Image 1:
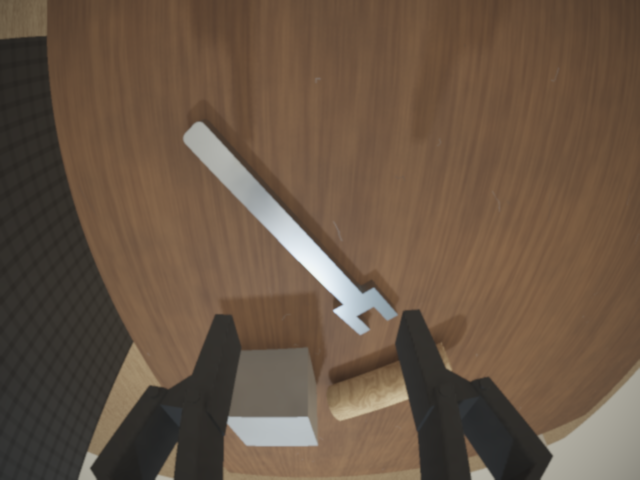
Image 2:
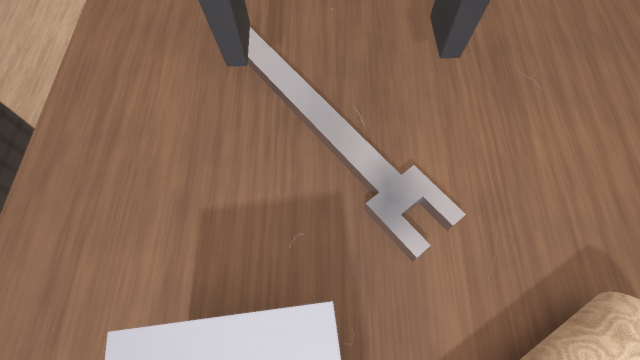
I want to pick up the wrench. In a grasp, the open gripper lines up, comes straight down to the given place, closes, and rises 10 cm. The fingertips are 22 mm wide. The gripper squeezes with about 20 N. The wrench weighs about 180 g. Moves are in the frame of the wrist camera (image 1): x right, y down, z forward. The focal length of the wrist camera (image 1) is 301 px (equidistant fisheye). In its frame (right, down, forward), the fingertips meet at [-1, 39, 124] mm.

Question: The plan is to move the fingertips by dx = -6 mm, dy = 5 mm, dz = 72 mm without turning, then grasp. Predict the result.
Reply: A finger hits the wrench on the way in.
